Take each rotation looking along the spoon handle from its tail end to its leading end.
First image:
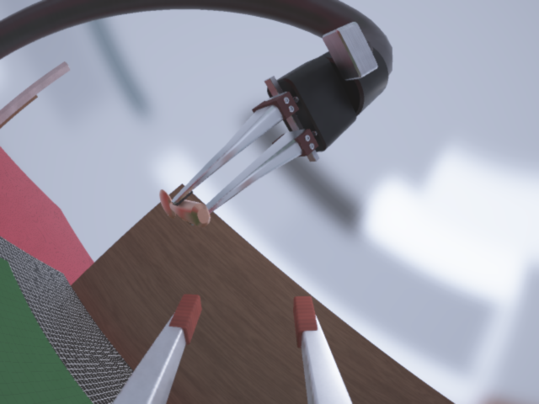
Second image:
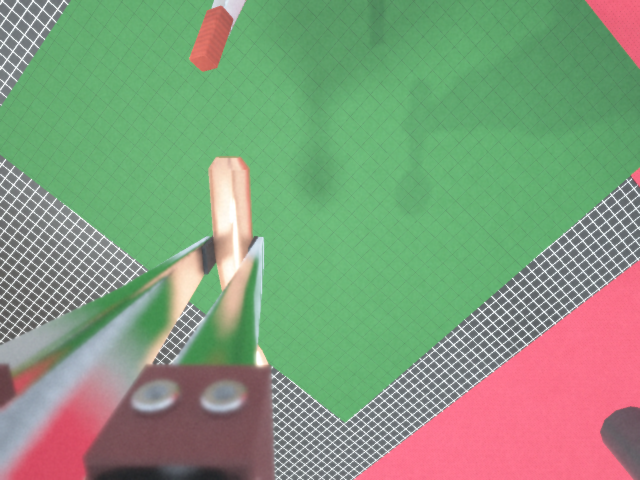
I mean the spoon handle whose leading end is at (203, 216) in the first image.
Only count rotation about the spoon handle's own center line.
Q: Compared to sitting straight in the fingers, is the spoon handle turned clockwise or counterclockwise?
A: counterclockwise
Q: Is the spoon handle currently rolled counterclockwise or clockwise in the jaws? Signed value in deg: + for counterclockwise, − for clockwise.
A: 18.2
